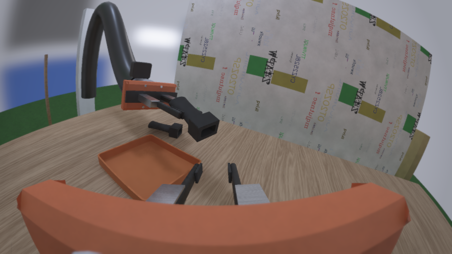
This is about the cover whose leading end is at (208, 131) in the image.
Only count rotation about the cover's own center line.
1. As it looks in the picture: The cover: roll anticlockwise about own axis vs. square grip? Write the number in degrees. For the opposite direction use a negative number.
16.9
